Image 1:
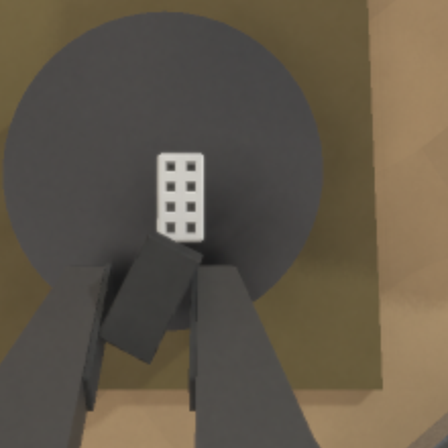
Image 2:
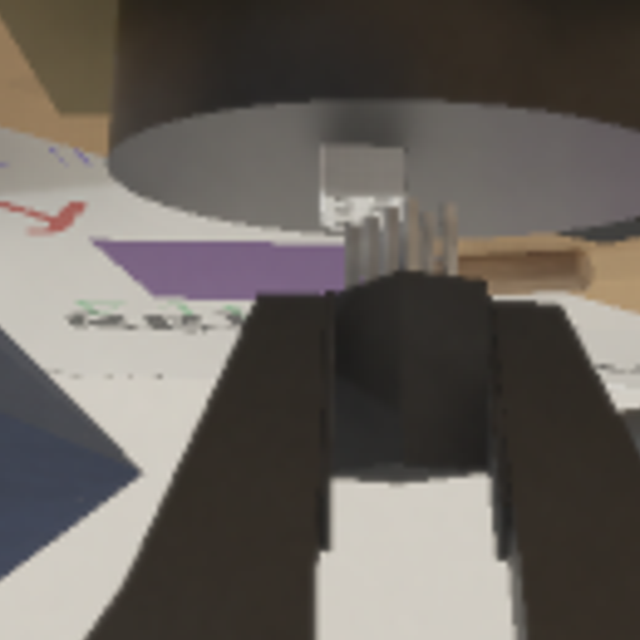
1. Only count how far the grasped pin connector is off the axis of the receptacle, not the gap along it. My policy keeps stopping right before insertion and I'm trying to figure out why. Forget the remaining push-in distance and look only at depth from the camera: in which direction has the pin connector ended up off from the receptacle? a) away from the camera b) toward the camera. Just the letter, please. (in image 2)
b

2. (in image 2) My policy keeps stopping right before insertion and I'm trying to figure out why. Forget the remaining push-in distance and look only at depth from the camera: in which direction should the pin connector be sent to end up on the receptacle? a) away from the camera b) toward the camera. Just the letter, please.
a

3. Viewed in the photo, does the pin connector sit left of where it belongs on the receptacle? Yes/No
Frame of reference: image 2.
No

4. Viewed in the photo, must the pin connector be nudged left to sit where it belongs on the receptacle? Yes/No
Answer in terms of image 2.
Yes
